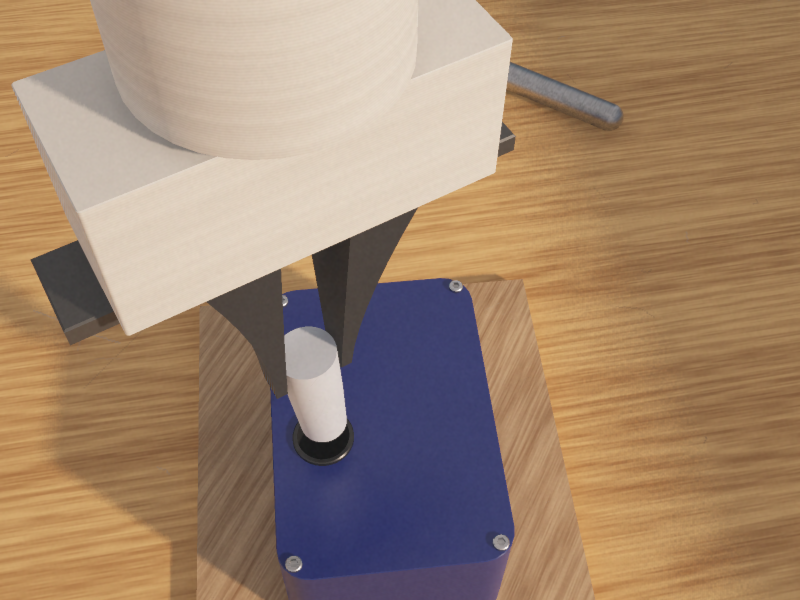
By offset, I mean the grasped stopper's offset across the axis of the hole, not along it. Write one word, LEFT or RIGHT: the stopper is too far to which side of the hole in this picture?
RIGHT
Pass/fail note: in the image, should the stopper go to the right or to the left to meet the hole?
To the left
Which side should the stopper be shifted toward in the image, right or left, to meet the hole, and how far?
Left, 0.7 mm
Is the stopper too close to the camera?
Yes.
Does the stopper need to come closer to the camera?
No.
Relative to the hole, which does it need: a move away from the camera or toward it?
away
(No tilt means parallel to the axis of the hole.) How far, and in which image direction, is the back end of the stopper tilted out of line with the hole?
4° to the left
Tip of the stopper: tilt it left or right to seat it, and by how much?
Left by 4°
